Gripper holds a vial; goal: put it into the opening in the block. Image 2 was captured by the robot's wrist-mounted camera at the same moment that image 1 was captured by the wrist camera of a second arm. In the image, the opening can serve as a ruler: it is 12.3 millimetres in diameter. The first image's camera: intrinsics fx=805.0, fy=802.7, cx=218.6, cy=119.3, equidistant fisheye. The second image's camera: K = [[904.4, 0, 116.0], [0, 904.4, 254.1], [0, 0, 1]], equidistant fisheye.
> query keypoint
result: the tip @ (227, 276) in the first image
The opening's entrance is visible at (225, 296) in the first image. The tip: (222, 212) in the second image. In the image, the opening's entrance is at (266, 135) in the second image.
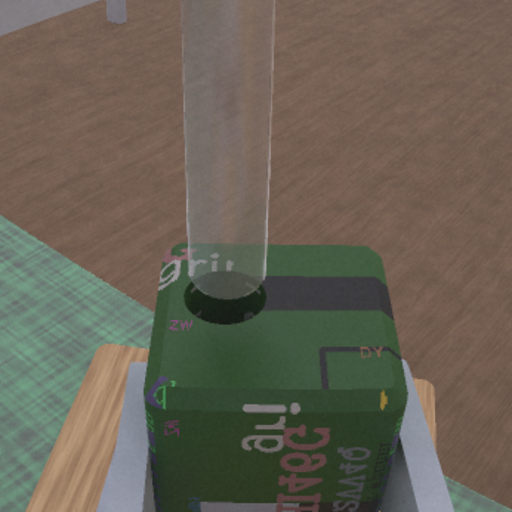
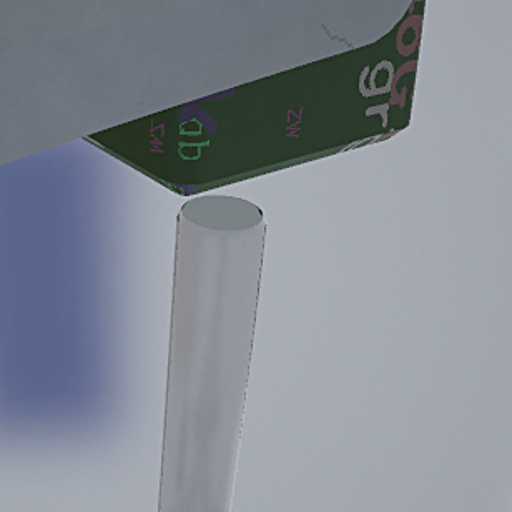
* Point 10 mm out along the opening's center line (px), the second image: (259, 213)
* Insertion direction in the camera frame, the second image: [0.01, -0.88, -0.48]
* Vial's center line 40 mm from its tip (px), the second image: (198, 472)
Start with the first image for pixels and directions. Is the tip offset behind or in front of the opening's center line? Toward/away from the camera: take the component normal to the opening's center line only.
In front
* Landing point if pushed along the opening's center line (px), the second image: (227, 143)
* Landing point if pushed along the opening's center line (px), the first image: (226, 321)
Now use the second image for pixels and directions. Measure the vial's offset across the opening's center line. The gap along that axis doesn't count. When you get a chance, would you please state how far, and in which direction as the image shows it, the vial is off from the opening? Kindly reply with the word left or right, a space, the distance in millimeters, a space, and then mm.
left 4 mm
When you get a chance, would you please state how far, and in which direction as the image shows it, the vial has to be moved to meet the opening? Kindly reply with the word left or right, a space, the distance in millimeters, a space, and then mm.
right 4 mm
